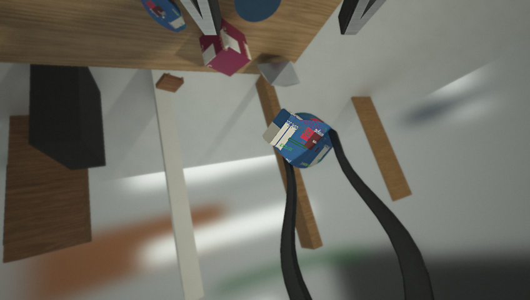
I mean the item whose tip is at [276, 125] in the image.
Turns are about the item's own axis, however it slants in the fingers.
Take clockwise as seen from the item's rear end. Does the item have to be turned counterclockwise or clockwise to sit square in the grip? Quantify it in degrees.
Counterclockwise, 32 deg
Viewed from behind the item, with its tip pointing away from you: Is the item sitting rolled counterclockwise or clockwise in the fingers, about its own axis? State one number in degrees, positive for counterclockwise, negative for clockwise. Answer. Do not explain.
-32
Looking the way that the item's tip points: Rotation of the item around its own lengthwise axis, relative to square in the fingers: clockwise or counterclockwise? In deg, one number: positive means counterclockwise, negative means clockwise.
-32
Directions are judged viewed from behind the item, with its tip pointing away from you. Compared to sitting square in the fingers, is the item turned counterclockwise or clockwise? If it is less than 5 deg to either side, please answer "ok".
Clockwise
